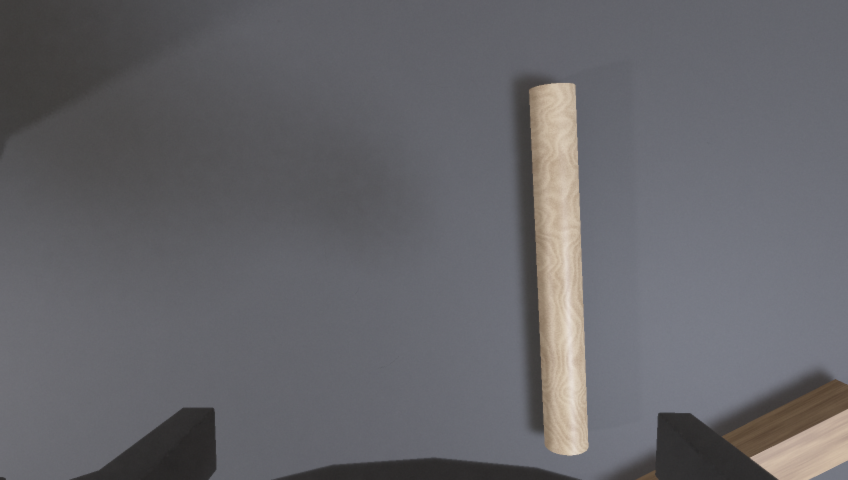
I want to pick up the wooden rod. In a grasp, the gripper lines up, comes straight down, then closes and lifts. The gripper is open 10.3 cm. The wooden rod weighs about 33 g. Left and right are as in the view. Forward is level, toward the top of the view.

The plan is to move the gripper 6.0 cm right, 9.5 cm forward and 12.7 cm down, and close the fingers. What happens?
It's held firmly, and lifts cleanly.

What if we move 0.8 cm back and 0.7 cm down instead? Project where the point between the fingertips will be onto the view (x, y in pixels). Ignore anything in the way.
[434, 461]

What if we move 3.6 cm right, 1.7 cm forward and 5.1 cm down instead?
[544, 317]
